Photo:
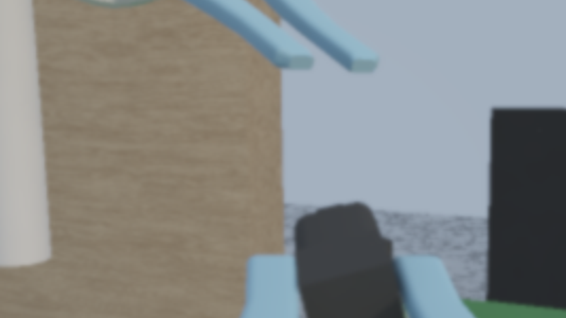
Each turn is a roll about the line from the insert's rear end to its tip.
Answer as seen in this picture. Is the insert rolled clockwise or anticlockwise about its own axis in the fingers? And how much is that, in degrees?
anticlockwise, 15.6°
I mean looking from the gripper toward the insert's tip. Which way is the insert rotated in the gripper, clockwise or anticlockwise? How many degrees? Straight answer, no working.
anticlockwise, 15.6°
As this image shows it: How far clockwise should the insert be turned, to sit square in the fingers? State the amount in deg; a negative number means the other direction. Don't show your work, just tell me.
15.6
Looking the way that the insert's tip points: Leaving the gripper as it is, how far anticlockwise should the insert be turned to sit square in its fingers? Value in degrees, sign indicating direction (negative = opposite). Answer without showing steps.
-15.6
